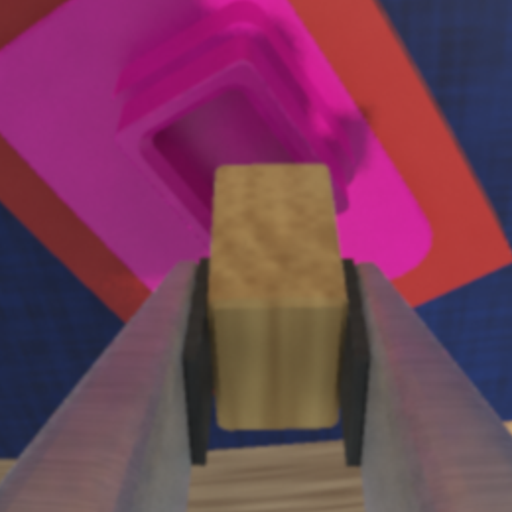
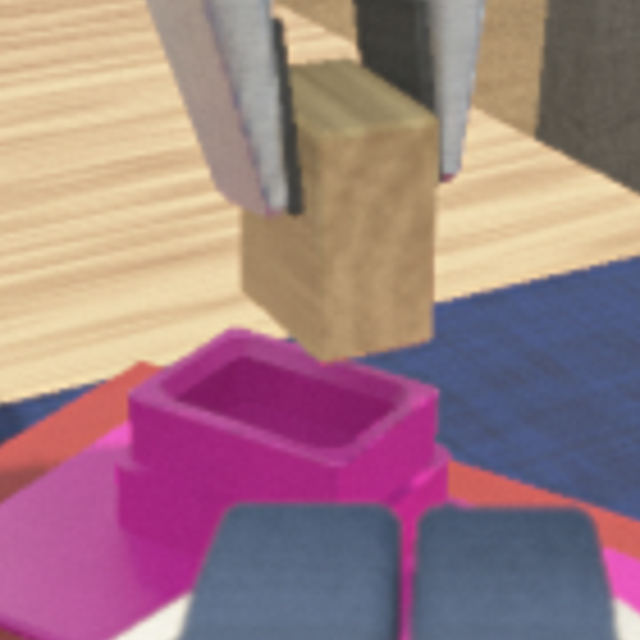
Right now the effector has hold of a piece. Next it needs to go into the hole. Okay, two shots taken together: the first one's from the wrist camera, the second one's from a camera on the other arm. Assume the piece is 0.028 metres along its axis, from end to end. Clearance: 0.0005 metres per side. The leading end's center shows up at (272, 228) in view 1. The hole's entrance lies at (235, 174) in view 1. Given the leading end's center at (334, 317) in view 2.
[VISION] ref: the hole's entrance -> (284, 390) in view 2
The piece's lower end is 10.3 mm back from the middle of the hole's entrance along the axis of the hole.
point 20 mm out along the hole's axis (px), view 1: (235, 258)
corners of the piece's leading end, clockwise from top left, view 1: (221, 167), (323, 165), (318, 283), (227, 284)
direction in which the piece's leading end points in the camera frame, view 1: [-0.04, -0.64, 0.77]
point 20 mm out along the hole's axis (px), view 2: (286, 242)
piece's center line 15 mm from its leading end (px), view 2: (335, 202)
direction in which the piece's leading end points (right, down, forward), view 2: [-0.05, 0.82, 0.56]
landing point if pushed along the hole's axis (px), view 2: (332, 391)
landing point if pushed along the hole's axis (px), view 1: (270, 187)
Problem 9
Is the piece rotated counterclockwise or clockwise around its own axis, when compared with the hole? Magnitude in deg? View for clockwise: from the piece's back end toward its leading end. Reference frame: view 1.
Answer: 31° clockwise
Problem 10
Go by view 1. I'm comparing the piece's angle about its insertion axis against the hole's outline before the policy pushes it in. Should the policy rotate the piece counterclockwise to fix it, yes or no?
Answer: Yes.
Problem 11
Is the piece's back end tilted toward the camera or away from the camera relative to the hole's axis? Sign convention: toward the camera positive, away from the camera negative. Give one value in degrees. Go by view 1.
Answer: 1
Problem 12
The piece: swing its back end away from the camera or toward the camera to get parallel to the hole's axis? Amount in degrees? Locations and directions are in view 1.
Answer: 1° away
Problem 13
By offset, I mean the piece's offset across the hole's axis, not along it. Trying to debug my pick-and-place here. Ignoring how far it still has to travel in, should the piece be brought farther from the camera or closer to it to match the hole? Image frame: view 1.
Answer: Closer
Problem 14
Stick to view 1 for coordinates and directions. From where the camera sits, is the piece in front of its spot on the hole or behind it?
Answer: behind
